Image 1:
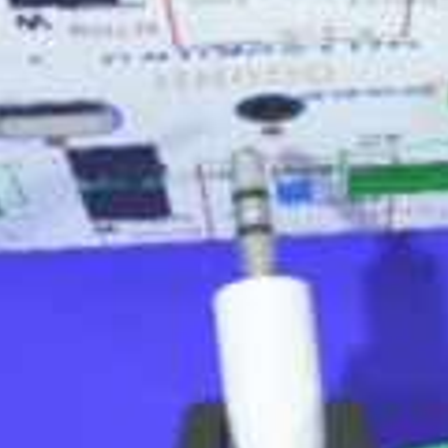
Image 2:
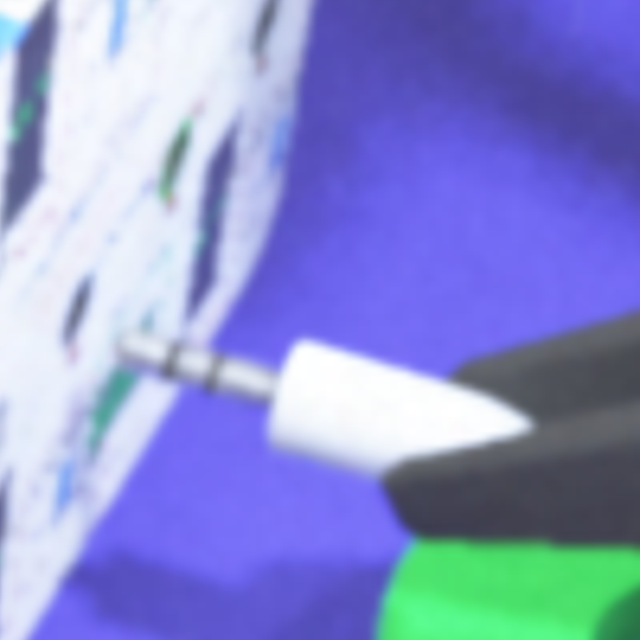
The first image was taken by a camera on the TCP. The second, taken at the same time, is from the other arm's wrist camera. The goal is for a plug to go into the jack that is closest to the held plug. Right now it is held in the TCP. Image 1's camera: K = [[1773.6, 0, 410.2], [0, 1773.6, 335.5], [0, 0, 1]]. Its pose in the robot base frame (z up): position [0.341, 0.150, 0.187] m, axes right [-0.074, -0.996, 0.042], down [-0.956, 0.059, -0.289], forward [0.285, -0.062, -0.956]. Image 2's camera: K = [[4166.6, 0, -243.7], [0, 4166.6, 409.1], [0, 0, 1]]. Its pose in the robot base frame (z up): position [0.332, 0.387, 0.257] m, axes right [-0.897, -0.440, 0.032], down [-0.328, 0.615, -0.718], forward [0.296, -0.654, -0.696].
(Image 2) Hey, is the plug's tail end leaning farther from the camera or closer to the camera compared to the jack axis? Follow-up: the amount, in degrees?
3° farther
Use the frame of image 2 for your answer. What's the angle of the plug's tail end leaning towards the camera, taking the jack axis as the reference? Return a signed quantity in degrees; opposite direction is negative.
-3
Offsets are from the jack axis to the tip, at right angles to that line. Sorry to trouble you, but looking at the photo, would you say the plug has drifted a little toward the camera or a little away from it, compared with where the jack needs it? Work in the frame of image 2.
toward
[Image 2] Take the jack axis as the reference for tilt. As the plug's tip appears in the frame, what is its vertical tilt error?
Tip tilted down
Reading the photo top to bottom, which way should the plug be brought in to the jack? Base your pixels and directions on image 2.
Toward the top
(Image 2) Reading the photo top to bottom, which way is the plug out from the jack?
Toward the bottom
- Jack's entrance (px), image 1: (269, 108)
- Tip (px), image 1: (245, 153)
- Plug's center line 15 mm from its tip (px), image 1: (263, 304)
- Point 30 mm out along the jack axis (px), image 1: (287, 413)
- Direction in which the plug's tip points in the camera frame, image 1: [-0.13, -0.95, 0.28]
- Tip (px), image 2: (118, 344)
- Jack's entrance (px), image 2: (77, 310)
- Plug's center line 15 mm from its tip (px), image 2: (298, 400)
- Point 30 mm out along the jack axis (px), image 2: (430, 433)
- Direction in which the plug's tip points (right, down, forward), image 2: [-0.92, -0.30, 0.25]
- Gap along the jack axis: 4.6 mm
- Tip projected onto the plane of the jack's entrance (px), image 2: (65, 326)
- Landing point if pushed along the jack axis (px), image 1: (243, 108)
